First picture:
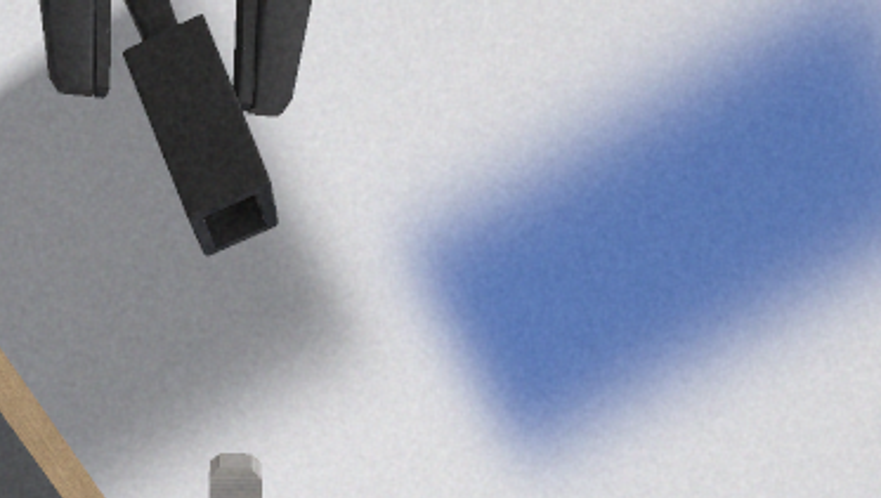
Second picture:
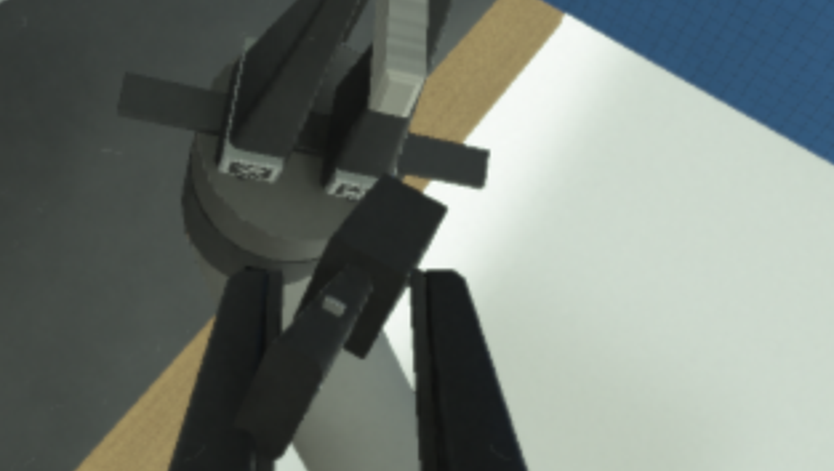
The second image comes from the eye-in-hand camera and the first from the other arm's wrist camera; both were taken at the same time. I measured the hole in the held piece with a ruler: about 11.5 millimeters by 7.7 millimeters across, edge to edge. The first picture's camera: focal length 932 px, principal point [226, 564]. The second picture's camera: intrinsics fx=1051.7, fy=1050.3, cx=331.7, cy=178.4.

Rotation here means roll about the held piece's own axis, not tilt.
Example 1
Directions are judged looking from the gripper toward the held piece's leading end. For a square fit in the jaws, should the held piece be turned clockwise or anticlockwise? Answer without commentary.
anticlockwise
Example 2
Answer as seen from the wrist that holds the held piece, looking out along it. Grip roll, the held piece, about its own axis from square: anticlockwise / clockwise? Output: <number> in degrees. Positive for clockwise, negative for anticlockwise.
22.9
